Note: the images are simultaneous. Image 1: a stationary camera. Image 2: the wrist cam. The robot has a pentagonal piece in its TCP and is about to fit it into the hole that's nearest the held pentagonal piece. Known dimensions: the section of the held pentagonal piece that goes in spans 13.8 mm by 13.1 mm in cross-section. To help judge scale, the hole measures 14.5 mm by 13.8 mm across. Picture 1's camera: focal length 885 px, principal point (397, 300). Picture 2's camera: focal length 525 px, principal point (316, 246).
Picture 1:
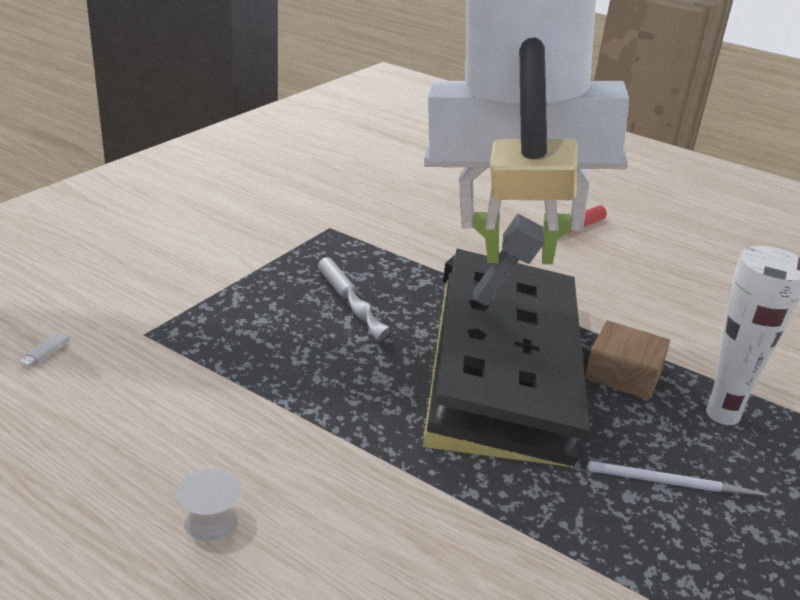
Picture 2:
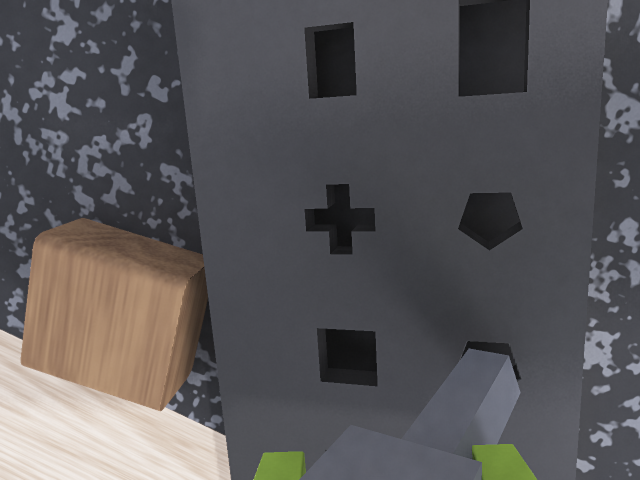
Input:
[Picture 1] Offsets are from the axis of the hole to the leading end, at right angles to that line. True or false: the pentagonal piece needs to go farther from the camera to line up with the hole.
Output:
True
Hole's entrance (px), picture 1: (478, 305)
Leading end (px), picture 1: (481, 298)
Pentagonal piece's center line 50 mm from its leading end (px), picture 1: (520, 242)
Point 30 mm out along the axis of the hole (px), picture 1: (490, 267)
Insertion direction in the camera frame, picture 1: [-0.20, 0.82, 0.54]
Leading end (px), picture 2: (488, 375)
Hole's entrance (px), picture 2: (487, 367)
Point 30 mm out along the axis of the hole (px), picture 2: (491, 446)
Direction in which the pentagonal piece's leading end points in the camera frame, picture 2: [0.53, -0.22, 0.82]
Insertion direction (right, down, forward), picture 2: [0.28, -0.26, 0.93]
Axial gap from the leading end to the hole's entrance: 6.0 mm
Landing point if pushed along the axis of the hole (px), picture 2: (487, 363)
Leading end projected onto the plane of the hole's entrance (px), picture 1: (478, 305)
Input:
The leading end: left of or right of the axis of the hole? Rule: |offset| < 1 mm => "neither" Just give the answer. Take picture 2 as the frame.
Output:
neither
